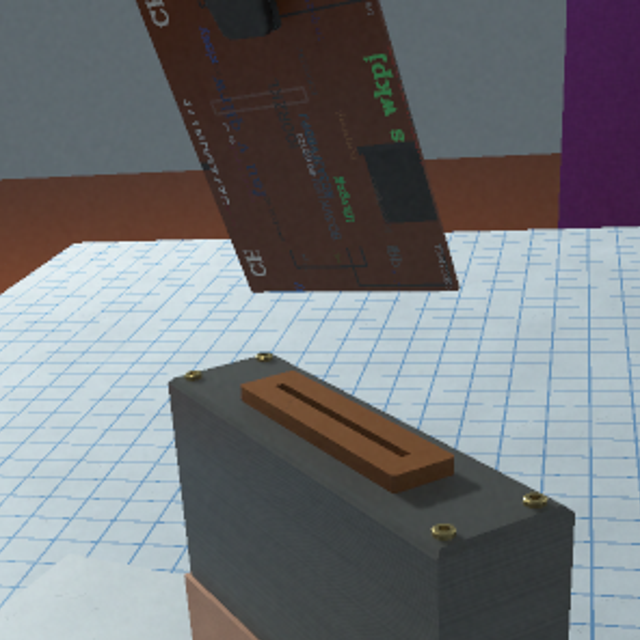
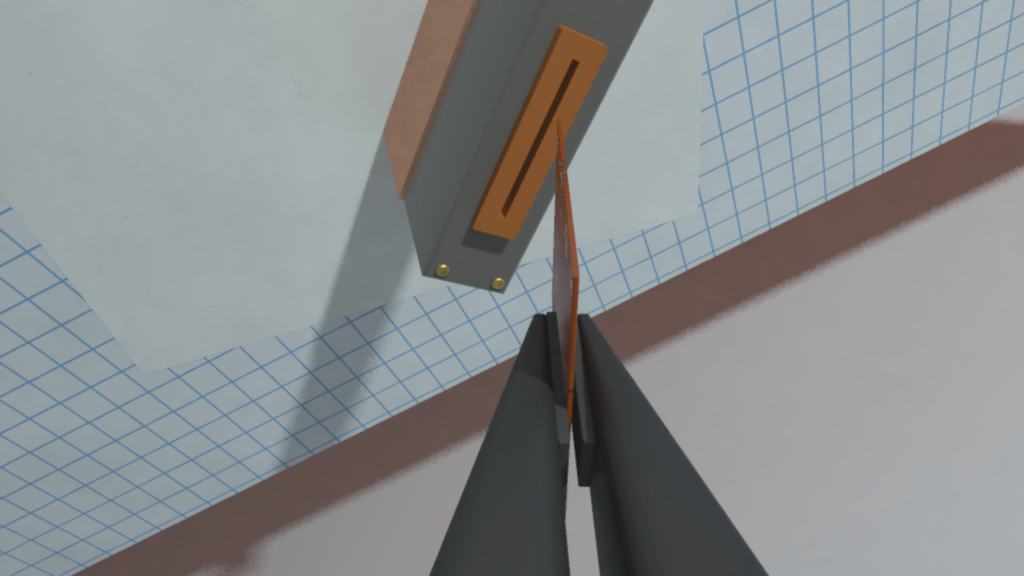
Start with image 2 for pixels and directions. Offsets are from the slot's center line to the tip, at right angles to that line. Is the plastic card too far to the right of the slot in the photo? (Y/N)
N

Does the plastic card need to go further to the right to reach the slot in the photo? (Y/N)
Y

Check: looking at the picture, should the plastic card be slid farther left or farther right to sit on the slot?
Farther right

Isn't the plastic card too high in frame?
No

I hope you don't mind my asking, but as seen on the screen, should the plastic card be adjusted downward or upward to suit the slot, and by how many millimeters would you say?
Upward, 7.0 mm

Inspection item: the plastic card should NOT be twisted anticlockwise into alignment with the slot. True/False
True

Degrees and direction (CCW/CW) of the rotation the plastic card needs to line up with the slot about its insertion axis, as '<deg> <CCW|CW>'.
24.4 CW

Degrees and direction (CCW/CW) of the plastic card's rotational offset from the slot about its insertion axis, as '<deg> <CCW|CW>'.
24.4 CCW

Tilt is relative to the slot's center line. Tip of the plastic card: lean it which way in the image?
Left

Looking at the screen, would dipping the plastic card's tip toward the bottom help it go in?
No

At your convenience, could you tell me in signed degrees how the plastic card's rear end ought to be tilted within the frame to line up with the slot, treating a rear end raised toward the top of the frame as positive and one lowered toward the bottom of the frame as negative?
-6.7°

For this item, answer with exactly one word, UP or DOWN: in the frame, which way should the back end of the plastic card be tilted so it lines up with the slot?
DOWN
